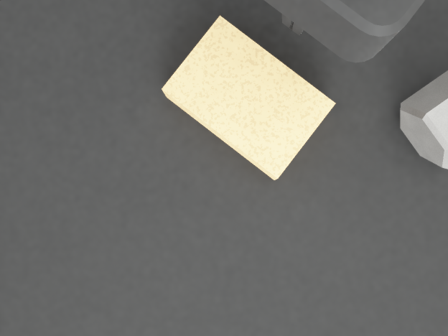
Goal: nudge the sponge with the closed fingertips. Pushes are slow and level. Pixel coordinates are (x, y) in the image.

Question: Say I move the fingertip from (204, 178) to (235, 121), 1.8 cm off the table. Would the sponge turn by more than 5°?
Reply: No
